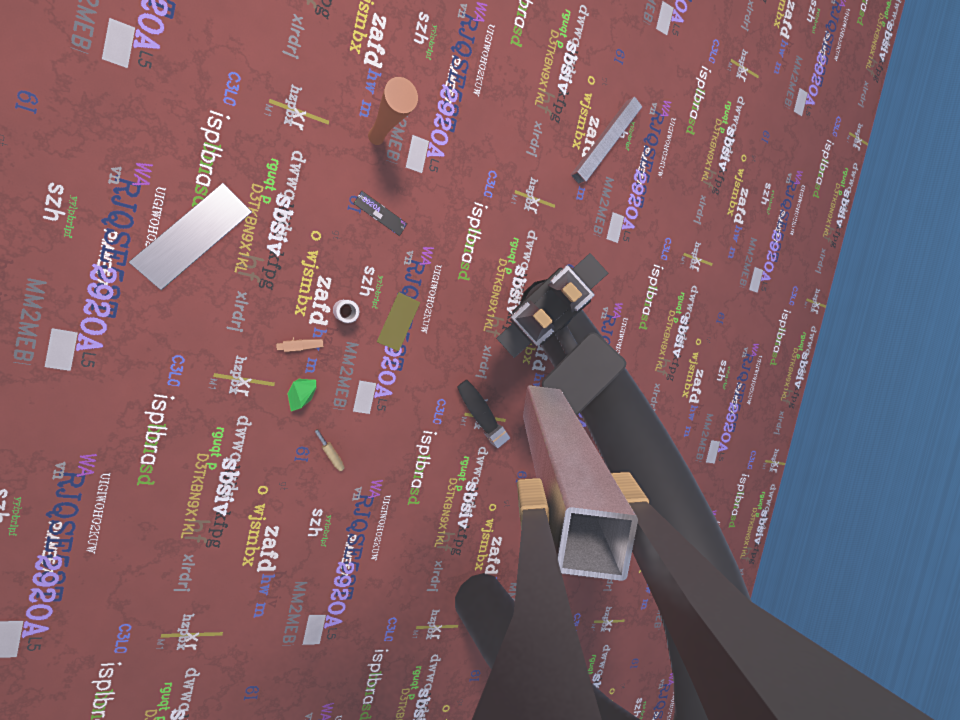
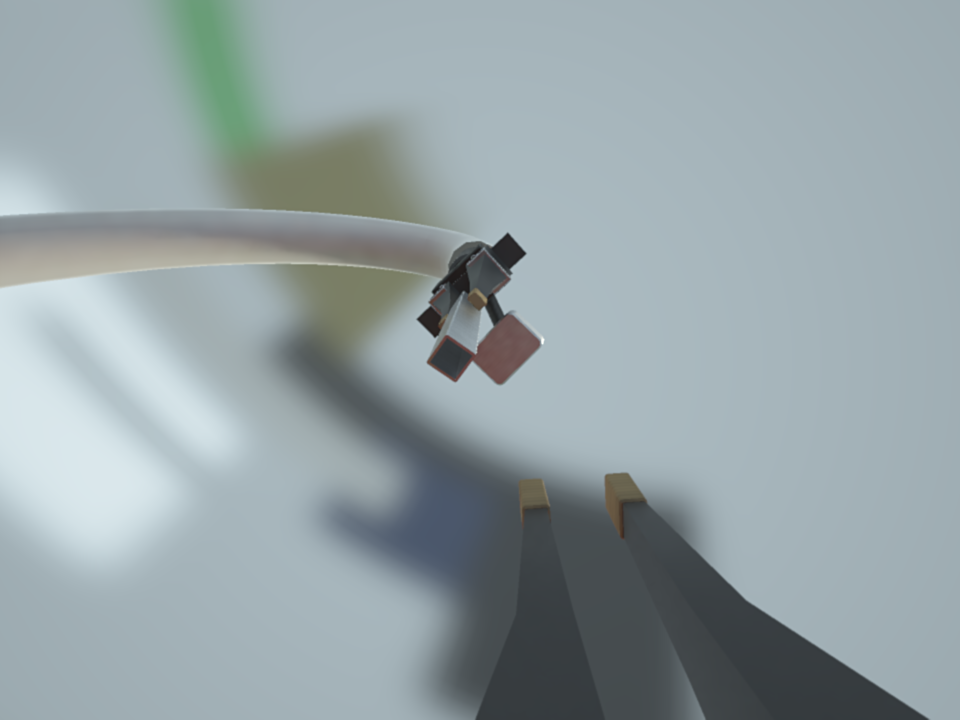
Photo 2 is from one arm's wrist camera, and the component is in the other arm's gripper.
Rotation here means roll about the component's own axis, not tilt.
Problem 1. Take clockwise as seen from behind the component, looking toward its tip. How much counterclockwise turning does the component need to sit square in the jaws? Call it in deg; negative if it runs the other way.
12
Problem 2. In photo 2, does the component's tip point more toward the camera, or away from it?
Toward
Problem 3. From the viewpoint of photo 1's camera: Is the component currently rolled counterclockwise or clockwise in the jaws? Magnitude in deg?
Clockwise, 12°
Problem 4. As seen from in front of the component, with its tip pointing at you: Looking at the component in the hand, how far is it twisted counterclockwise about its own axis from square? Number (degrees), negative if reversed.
12
